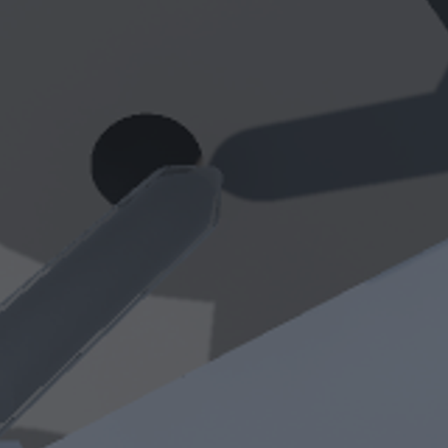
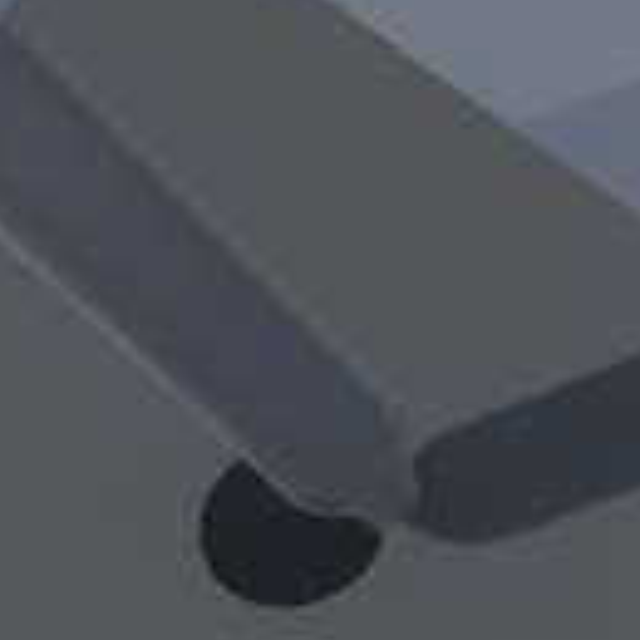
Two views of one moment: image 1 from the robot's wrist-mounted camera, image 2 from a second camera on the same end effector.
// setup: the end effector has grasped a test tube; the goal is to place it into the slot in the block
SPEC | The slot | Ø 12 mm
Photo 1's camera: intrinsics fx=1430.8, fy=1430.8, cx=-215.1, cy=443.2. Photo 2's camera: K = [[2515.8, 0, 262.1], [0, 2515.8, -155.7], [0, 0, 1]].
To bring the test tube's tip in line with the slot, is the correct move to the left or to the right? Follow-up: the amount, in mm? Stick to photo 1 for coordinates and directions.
Left, 7.0 mm
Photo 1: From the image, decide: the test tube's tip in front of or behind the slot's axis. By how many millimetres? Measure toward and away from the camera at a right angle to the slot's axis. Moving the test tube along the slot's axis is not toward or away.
In front, 0.4 mm
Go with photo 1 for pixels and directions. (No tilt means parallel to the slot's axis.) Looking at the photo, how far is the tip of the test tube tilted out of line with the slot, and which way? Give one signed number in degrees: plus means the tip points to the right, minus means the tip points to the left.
20°
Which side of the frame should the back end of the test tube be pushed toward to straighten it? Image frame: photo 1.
Right
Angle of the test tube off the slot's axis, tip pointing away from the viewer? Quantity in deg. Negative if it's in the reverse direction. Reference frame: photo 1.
-2
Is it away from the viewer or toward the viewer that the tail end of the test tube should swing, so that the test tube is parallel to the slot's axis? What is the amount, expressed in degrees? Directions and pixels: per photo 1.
Toward, 2 deg
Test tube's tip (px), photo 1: (212, 175)
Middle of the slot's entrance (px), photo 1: (146, 165)
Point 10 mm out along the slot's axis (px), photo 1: (135, 207)
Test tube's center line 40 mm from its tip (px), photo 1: (20, 349)
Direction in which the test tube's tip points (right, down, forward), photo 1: [0.61, -0.50, 0.61]
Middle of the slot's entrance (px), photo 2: (292, 520)
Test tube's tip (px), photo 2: (403, 506)
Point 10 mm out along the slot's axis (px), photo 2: (261, 430)
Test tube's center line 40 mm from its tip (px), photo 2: (31, 153)
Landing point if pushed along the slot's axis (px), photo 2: (405, 511)
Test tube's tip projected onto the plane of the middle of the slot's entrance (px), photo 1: (213, 173)
